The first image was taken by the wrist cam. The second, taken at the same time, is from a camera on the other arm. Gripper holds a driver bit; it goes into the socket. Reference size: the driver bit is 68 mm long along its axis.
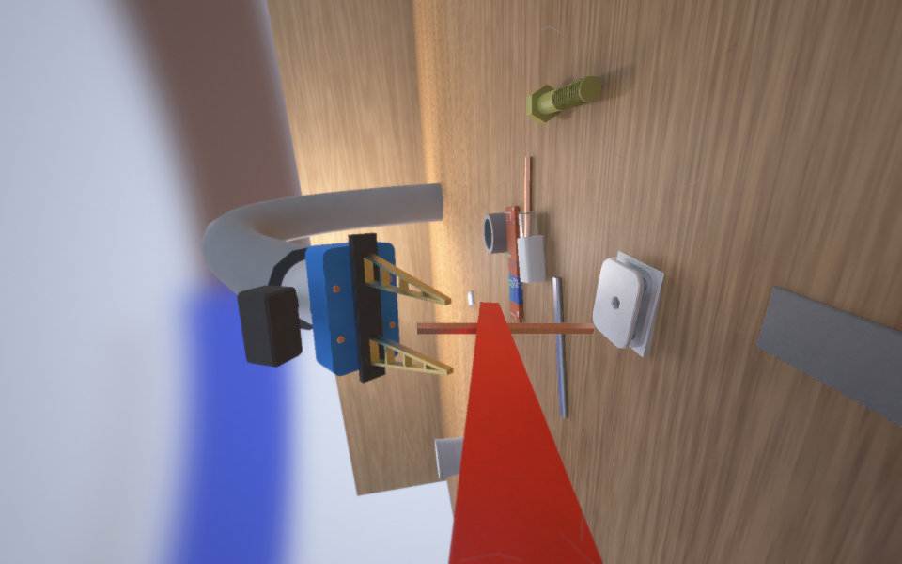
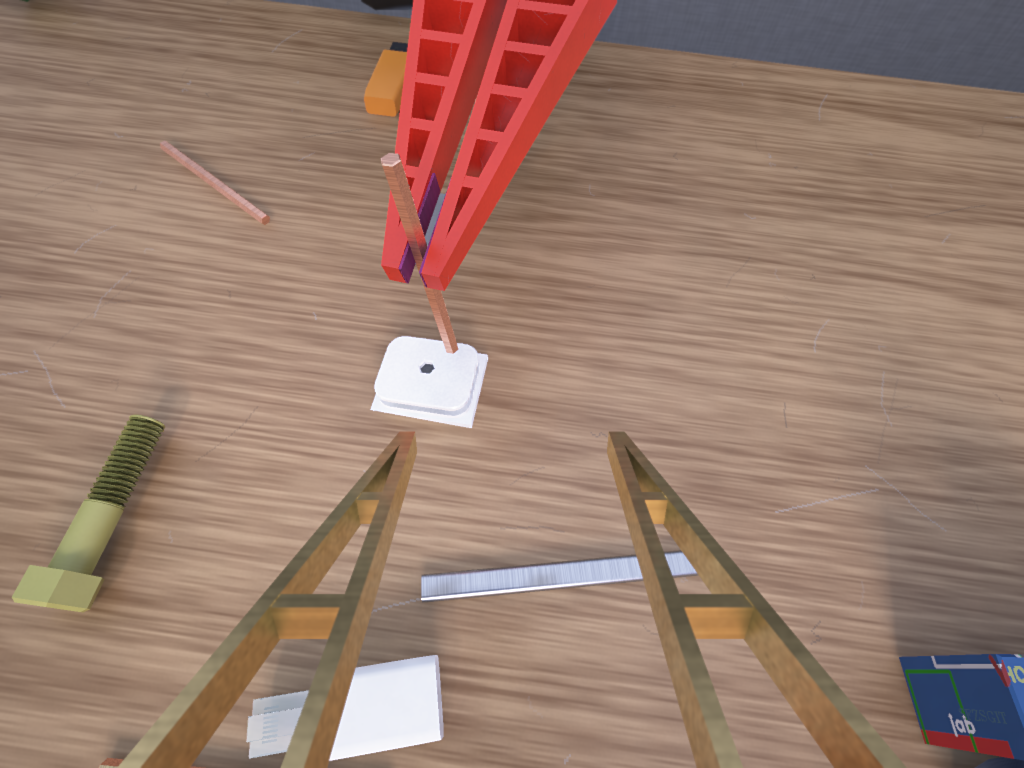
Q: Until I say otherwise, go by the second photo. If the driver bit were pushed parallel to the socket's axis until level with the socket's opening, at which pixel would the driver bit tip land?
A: [455, 364]
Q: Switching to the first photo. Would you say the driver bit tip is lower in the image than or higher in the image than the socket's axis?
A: lower
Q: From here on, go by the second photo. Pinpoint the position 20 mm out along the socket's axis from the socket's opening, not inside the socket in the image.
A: [415, 331]
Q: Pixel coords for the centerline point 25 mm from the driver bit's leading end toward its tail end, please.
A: [435, 297]
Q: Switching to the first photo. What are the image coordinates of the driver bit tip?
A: [591, 328]
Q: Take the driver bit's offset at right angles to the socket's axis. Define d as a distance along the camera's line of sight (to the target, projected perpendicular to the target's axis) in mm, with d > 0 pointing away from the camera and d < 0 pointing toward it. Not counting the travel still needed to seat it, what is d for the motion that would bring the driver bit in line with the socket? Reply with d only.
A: -2.3
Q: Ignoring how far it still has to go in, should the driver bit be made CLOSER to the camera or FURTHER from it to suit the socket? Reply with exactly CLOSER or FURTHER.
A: CLOSER
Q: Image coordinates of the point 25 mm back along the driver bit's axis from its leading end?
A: [531, 328]
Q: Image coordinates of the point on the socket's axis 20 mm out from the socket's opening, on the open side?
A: [567, 305]
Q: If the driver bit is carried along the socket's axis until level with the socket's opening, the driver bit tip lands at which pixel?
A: [614, 327]
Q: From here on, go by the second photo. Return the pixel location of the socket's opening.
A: [426, 366]
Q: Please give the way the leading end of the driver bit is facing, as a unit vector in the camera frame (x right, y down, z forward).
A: [0.08, 0.50, 0.86]
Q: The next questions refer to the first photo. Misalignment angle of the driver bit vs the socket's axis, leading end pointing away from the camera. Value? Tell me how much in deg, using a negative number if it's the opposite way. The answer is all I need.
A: 1
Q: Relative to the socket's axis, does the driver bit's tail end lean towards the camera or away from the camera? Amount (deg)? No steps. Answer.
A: 1 degree towards
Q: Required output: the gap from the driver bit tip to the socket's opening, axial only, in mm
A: 9.5
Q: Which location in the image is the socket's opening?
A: [615, 303]
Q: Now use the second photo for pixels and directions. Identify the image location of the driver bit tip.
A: [452, 348]
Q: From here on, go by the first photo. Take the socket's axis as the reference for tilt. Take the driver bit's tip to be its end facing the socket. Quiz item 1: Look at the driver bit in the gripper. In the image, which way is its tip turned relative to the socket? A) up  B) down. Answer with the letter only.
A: B
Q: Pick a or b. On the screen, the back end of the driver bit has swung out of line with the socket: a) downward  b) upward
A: b
